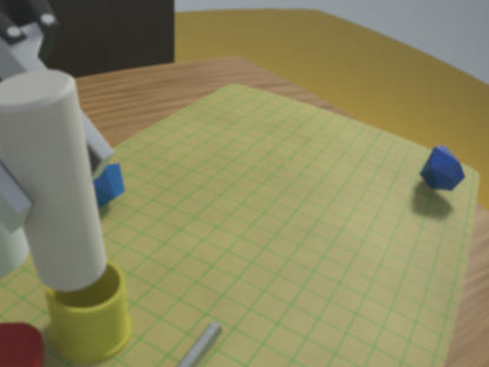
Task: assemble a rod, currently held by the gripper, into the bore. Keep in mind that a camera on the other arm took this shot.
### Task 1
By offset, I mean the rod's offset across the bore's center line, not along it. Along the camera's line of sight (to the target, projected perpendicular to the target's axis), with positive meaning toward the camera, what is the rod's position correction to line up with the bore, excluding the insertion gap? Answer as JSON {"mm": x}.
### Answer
{"mm": -3.0}
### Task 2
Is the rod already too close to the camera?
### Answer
Yes
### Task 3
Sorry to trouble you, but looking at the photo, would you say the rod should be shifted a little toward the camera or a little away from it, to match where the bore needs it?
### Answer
away
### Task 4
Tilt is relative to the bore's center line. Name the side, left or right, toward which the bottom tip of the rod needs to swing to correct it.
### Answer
left
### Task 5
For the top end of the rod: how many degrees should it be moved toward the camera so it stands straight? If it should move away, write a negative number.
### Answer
-3°
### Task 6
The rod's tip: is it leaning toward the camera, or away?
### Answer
away
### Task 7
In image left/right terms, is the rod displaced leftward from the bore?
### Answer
Yes
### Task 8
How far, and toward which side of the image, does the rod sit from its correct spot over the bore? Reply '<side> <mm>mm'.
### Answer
left 4.0mm
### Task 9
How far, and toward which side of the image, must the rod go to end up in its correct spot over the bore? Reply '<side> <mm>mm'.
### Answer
right 4.0mm
